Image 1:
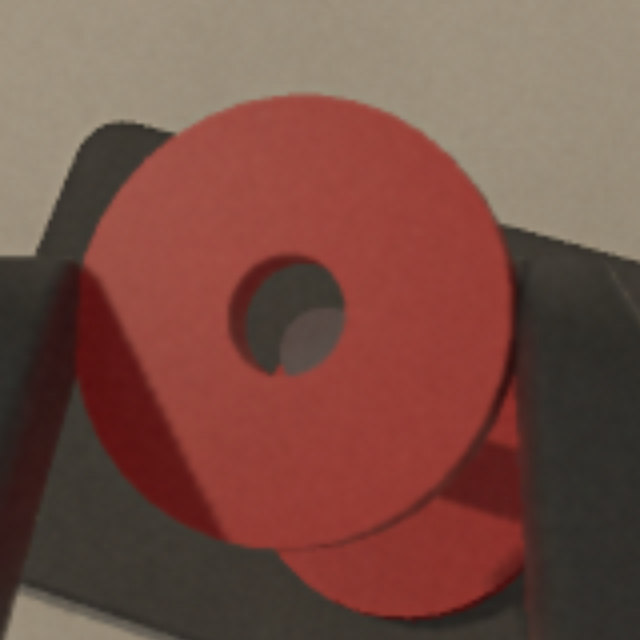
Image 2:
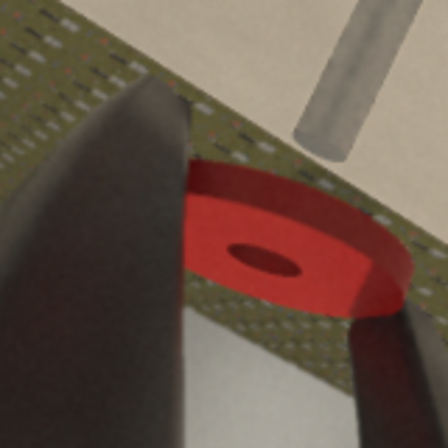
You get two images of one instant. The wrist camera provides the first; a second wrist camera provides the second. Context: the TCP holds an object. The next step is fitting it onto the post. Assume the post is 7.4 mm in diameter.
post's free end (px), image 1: (322, 349)
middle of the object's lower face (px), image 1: (303, 323)
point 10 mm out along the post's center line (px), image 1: (298, 319)
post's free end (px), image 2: (319, 147)
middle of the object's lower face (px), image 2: (276, 226)
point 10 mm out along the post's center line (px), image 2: (284, 217)
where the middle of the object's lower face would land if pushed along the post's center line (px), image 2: (317, 142)
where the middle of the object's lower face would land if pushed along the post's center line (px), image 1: (331, 358)

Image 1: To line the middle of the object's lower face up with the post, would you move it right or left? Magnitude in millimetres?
left, 0.8 mm

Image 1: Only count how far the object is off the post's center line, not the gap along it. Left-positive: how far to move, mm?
0.8 mm

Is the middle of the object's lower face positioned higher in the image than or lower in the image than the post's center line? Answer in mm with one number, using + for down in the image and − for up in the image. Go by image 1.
0.8

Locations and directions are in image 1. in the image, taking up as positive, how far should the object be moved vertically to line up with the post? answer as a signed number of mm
+0.8 mm

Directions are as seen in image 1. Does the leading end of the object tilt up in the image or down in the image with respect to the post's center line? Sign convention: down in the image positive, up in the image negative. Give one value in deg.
-6.3
